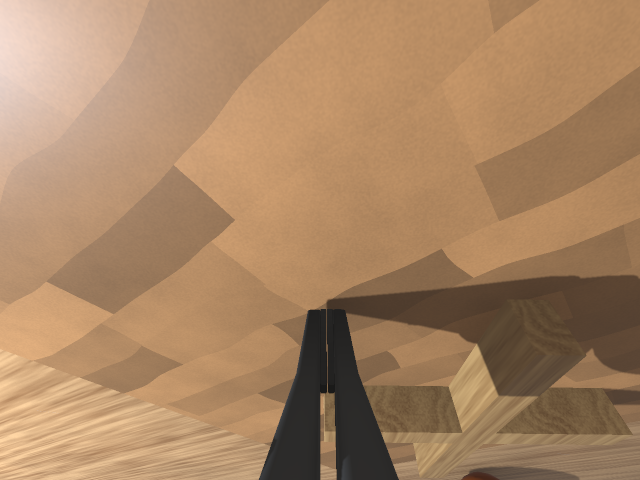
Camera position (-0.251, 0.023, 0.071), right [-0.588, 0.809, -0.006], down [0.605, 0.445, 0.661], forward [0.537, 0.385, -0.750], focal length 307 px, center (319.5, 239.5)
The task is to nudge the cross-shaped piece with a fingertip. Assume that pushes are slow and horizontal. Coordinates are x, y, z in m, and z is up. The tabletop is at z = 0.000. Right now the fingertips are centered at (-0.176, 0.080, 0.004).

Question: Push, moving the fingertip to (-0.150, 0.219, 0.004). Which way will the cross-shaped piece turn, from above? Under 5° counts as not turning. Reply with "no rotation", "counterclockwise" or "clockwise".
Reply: no rotation

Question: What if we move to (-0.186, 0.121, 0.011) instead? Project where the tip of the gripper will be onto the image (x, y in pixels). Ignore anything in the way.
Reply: (427, 352)

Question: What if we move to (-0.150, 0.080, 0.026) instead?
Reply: (283, 398)
